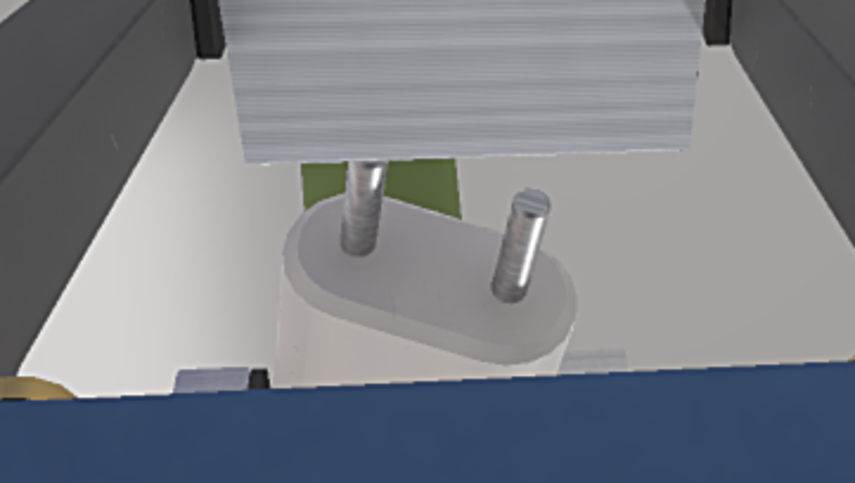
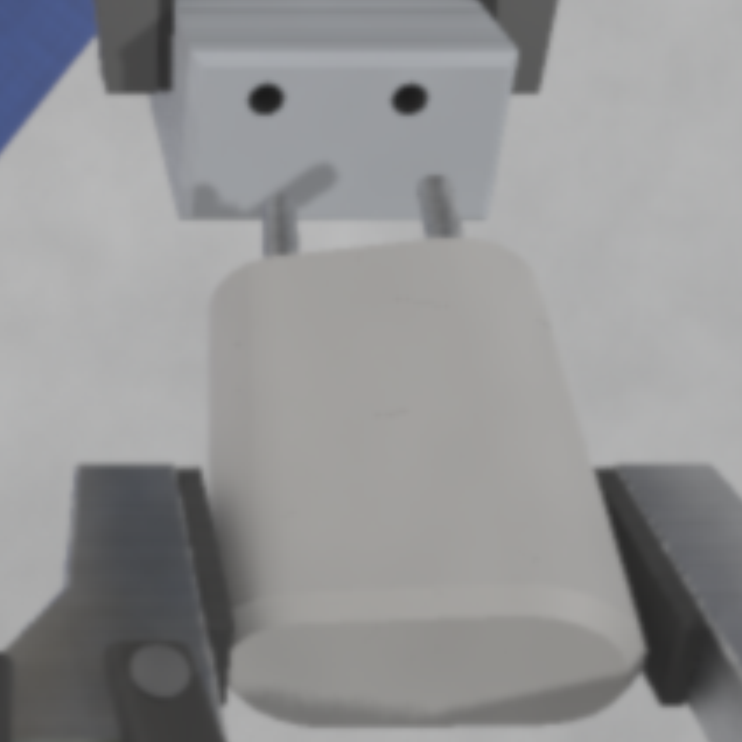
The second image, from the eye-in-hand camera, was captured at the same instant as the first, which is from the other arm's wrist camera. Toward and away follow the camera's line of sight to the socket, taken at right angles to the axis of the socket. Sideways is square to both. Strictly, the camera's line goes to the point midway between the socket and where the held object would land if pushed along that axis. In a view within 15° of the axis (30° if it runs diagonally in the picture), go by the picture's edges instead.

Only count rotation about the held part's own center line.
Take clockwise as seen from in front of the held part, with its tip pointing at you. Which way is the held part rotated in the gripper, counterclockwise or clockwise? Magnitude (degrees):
17 degrees clockwise
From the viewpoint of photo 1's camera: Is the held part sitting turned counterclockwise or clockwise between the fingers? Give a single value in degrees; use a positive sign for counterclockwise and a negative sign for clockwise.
-17
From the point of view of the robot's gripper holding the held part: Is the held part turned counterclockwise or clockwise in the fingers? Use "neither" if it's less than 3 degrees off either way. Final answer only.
Counterclockwise
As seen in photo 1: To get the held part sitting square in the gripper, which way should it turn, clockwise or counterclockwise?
Counterclockwise
